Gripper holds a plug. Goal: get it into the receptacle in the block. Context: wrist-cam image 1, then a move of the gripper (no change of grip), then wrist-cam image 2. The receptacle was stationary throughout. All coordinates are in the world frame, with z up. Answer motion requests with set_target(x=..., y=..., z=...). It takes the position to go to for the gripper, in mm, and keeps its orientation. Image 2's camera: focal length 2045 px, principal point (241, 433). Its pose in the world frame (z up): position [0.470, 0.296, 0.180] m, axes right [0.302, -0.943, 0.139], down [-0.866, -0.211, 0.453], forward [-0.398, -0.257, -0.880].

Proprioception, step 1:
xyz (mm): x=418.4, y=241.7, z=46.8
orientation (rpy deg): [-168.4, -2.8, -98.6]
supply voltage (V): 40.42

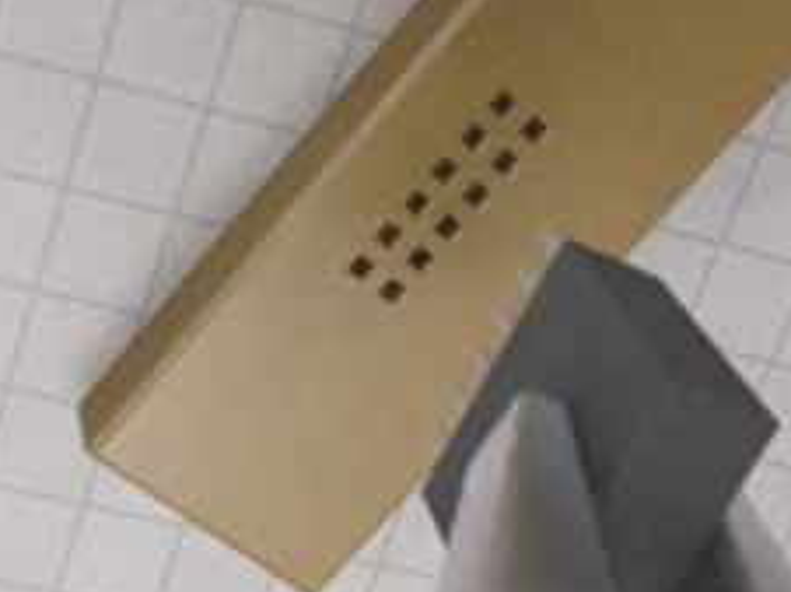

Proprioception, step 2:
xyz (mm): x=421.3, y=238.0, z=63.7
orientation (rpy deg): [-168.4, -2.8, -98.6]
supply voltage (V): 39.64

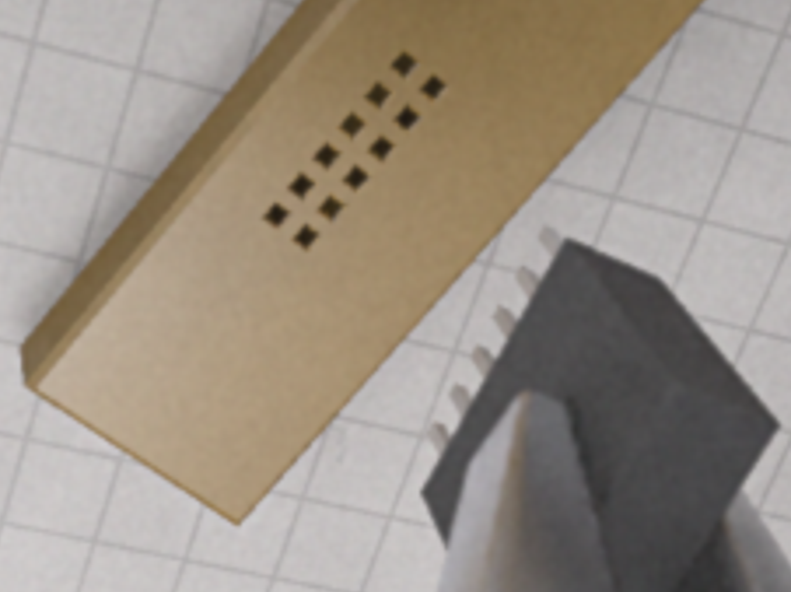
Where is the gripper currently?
x=421.3, y=238.0, z=63.7
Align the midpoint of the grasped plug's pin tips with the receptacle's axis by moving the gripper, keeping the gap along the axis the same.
set_target(x=423.3, y=244.8, z=63.7)
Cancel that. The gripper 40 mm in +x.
set_target(x=461.3, y=238.0, z=63.7)
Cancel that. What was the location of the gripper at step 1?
x=418.4, y=241.7, z=46.8
